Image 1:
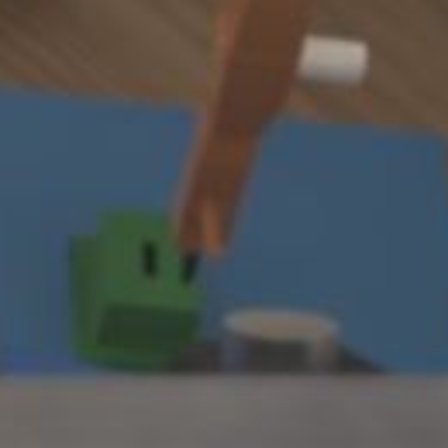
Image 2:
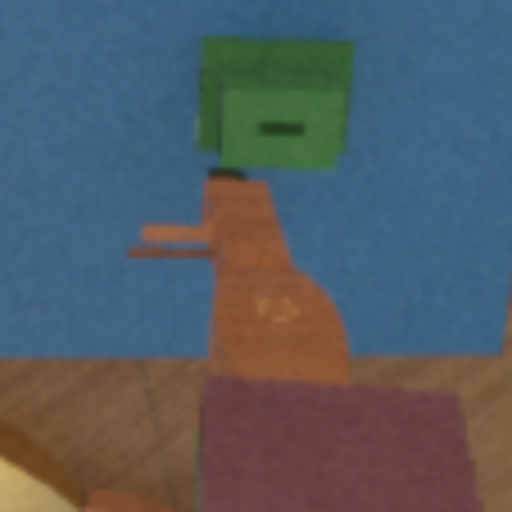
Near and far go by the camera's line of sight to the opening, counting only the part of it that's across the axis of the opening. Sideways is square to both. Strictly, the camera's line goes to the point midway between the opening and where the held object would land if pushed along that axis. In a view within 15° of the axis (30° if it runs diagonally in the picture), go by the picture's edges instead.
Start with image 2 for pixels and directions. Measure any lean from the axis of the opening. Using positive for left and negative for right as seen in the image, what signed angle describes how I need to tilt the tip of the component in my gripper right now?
-4°

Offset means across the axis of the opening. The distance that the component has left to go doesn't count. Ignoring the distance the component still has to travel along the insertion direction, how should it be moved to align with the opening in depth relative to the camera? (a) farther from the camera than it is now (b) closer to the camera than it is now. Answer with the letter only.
b

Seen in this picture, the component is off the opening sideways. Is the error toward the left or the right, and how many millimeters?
Toward the left, 6.7 mm

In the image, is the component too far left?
Yes
